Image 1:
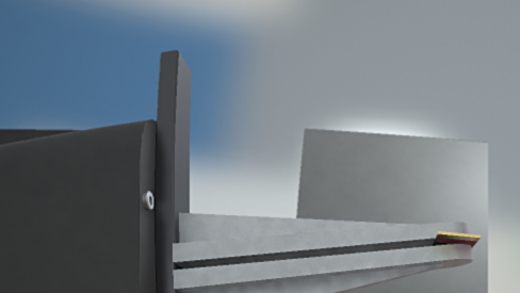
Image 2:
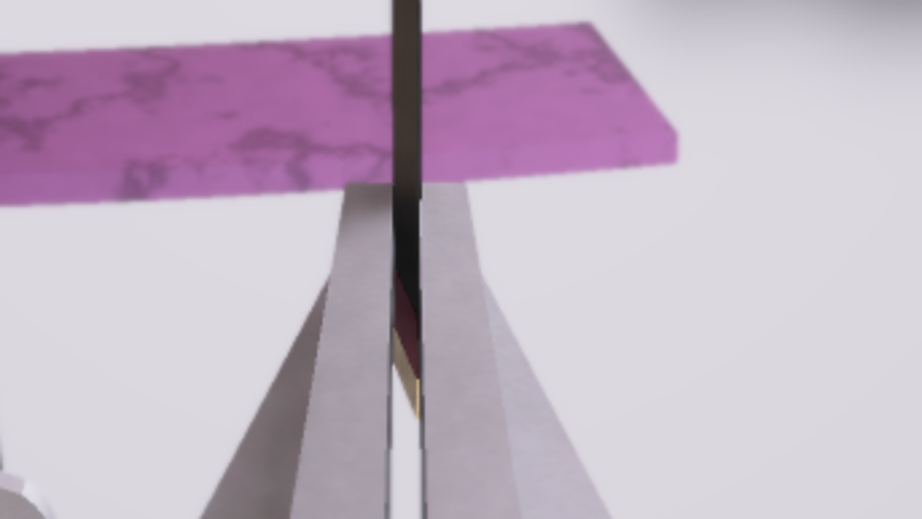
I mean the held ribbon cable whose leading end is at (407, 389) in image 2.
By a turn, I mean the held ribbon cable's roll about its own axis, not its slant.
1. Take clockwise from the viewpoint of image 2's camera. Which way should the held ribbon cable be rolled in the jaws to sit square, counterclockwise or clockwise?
clockwise
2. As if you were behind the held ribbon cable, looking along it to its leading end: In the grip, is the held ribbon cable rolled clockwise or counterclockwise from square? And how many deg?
counterclockwise, 11°
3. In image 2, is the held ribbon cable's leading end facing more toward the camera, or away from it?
away
